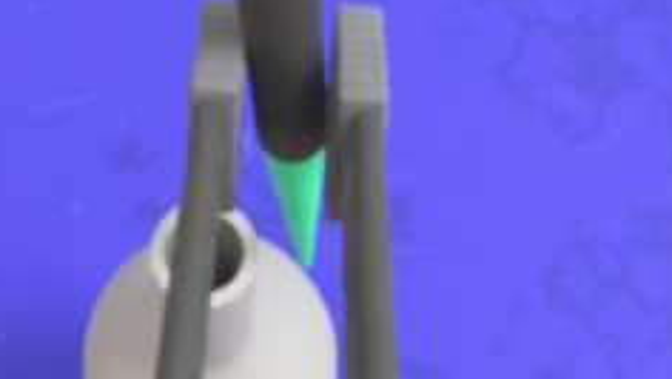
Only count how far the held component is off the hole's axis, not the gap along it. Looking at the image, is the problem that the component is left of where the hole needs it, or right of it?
It's right of it.

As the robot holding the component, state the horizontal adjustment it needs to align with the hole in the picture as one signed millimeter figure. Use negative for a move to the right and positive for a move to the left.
+15 mm

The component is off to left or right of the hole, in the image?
Right

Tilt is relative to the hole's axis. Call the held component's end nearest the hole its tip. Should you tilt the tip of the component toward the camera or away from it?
away

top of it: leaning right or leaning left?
left
